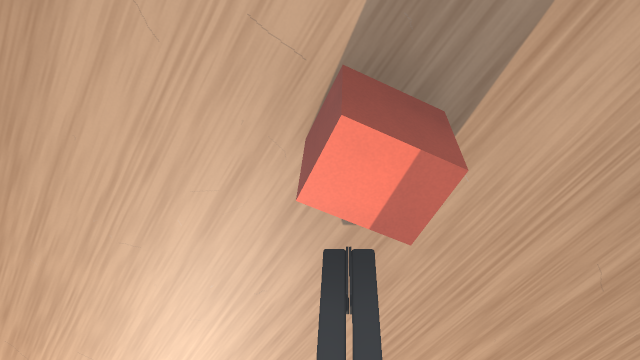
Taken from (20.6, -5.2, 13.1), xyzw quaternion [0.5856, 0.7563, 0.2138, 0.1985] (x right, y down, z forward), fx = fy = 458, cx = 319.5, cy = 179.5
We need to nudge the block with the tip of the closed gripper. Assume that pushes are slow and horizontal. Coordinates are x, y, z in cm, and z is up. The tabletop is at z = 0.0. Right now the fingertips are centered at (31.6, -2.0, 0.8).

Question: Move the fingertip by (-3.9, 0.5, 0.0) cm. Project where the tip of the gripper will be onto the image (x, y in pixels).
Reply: (397, 172)

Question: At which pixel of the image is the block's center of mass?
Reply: (375, 152)

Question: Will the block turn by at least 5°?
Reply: Yes.
